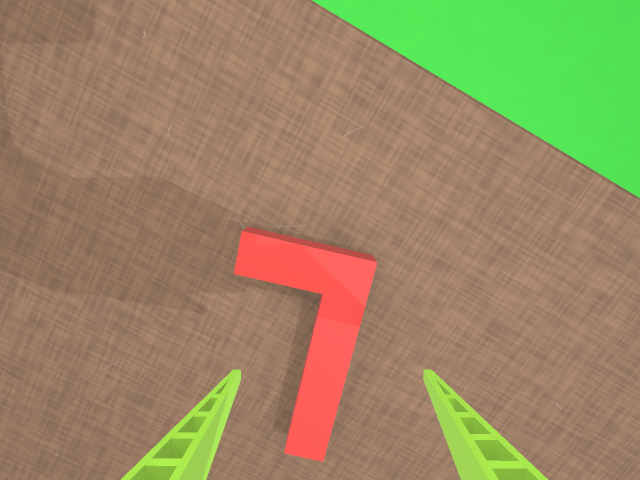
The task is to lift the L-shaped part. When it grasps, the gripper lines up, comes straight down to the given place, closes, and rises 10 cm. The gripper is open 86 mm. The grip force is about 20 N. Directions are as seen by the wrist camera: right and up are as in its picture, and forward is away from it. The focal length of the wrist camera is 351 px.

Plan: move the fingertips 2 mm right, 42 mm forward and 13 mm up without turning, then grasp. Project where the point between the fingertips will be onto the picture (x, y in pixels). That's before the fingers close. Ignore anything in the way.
[332, 325]

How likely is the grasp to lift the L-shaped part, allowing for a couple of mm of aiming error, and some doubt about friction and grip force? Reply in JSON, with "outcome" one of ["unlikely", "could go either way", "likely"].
{"outcome": "likely"}
